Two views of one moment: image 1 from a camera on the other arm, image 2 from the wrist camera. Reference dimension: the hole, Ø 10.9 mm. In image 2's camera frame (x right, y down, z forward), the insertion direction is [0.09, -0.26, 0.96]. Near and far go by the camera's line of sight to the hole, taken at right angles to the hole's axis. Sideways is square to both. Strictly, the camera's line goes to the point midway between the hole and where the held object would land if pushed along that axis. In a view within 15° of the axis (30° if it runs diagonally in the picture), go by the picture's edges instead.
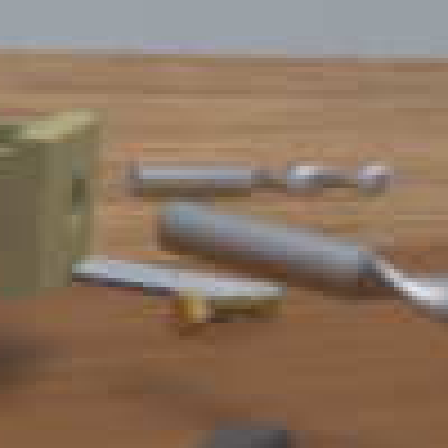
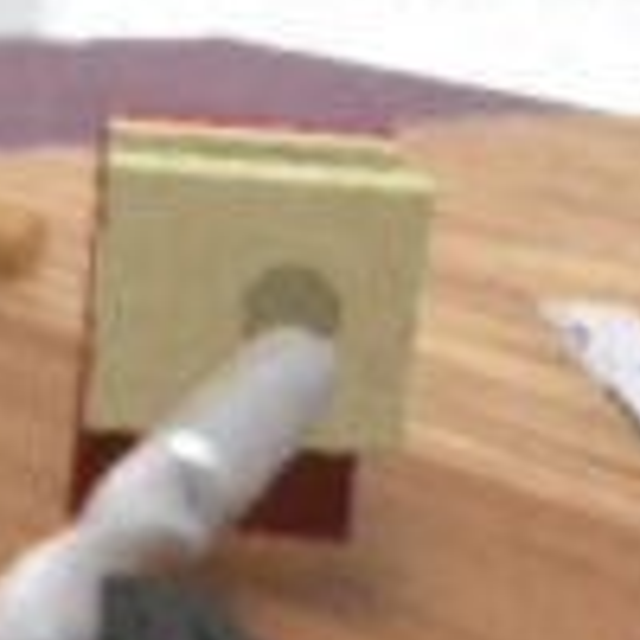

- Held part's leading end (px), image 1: x=166, y=224
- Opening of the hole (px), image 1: x=76, y=202
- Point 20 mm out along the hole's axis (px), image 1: x=175, y=217
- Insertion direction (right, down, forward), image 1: [-0.94, -0.18, 0.31]
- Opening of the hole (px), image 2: x=289, y=317
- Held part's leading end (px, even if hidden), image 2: x=291, y=374
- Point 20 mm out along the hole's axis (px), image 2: x=308, y=366
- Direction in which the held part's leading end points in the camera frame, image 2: [0.40, -0.23, 0.89]
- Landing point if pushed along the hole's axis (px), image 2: x=275, y=327
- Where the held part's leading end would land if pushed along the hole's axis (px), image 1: x=74, y=210
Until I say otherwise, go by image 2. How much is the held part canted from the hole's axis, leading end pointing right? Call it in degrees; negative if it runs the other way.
17
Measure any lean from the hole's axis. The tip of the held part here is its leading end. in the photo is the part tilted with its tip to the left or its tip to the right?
right
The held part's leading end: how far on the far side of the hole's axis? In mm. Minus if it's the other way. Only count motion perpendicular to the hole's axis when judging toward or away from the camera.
1
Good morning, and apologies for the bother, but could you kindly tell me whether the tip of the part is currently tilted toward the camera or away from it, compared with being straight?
Away
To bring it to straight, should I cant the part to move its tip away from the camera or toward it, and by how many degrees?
Tip toward the camera, 7°
